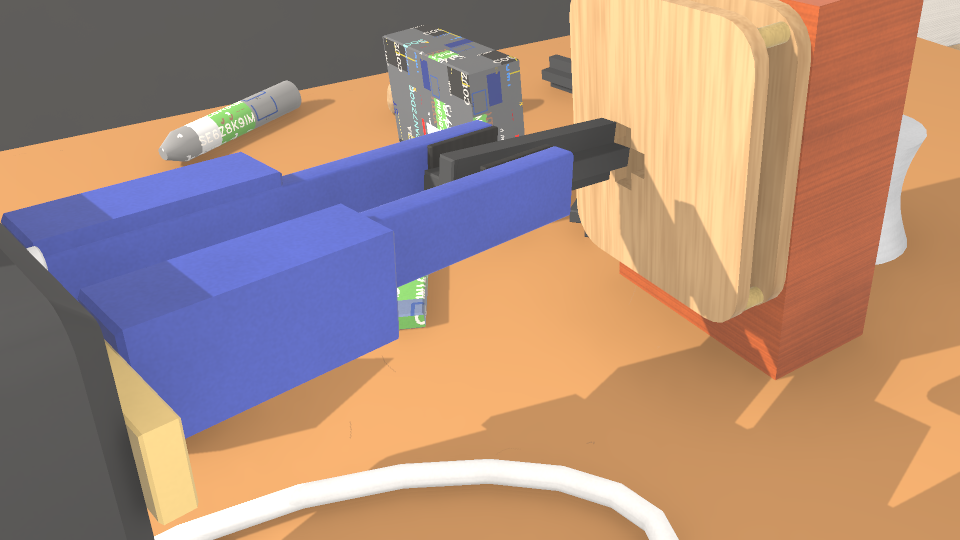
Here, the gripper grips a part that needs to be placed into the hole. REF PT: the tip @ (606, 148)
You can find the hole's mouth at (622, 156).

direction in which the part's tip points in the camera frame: [0.75, -0.26, 0.61]
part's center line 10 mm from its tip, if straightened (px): (578, 158)
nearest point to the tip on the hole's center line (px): (610, 160)
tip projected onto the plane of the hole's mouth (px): (618, 144)
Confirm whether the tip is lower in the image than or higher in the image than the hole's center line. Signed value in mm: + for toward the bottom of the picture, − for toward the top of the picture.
-3.6
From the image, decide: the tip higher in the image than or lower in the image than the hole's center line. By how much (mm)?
3.6 mm higher
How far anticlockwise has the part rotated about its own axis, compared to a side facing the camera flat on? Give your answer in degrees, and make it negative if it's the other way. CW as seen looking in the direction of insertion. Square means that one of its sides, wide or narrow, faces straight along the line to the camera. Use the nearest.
-27
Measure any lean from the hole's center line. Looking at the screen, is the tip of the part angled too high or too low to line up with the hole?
Too low
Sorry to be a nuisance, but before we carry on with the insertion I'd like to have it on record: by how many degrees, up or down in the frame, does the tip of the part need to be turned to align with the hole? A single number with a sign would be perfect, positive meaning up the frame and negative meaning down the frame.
+3°
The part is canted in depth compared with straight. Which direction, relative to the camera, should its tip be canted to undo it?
Toward the camera
